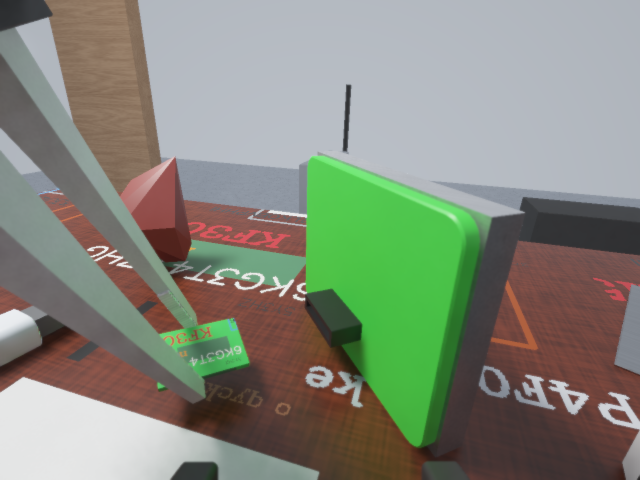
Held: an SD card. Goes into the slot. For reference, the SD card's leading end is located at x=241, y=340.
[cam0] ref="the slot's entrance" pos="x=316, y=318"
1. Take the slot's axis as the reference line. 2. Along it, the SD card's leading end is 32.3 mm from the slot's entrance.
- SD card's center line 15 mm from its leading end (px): x=203, y=350
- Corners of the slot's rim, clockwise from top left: x=306, y=299, x=329, y=332, x=328, y=341, x=306, y=306
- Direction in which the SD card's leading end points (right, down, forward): [0.89, -0.12, 0.44]
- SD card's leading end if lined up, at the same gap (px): x=241, y=335
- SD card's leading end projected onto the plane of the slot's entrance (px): x=314, y=324

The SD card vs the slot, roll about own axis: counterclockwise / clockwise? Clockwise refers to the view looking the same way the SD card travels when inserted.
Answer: Clockwise

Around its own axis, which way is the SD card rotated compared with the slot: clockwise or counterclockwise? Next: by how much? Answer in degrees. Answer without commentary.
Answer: 13 deg clockwise

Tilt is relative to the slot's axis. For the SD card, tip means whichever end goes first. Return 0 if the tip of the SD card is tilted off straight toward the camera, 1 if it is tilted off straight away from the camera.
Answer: 1

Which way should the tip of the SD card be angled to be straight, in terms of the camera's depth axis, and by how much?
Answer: Toward the camera, 5°

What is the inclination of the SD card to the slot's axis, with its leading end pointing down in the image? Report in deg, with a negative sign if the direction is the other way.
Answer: -1

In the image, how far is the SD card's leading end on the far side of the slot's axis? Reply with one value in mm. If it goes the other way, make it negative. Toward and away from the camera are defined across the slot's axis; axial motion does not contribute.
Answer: 4.5

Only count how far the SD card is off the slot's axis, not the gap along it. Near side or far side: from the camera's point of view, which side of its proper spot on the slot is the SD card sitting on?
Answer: Far side
